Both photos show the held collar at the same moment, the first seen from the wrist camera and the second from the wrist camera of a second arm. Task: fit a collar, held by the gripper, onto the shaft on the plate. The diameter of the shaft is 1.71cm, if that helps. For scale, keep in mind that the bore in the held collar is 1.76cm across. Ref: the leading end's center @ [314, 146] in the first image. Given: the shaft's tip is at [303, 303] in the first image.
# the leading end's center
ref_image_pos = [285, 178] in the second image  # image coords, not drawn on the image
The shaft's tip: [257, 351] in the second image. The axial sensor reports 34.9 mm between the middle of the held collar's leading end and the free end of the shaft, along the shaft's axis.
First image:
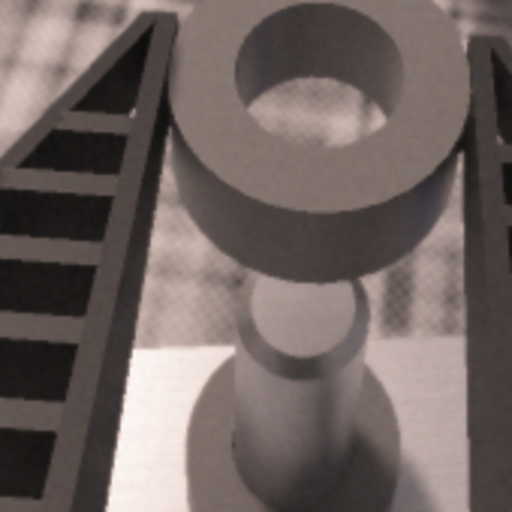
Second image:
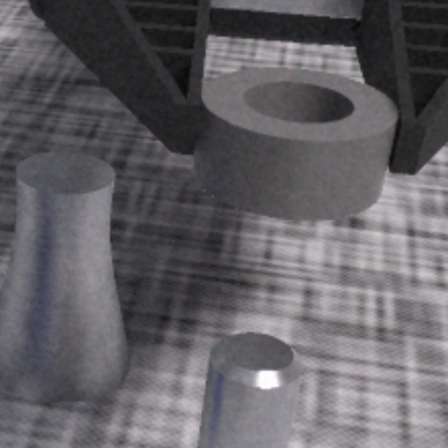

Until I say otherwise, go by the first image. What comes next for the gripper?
It's lined up and straight, so push it straight on.
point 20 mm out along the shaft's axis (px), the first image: [309, 218]
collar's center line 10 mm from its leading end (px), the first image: [318, 91]
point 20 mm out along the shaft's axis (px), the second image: [273, 256]
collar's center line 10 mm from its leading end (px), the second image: [295, 122]
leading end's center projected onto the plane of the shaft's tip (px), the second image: [257, 351]
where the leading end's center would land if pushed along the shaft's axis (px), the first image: [303, 303]
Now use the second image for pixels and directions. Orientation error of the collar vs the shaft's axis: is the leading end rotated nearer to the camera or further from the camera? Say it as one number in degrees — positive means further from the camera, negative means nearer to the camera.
+0.1
